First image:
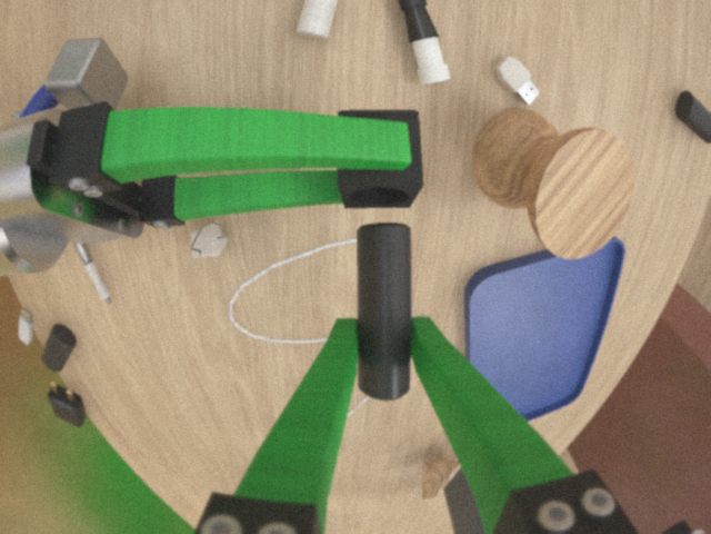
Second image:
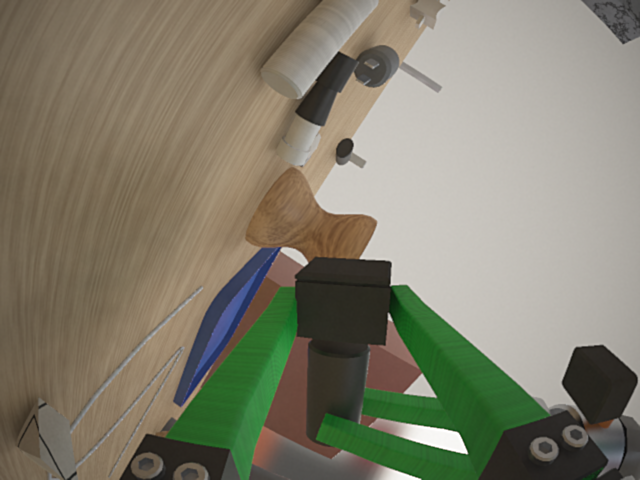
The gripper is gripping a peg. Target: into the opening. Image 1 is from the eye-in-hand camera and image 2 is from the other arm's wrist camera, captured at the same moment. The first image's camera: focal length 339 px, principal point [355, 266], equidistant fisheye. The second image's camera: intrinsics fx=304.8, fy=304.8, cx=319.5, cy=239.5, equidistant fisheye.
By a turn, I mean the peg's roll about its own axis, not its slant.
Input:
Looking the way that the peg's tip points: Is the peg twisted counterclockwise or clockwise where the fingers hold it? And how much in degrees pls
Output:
5° clockwise

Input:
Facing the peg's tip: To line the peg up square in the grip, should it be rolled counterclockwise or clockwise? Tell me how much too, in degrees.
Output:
5° clockwise

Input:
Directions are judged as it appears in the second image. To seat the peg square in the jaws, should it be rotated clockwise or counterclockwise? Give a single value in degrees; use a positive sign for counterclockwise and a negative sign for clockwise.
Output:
-5
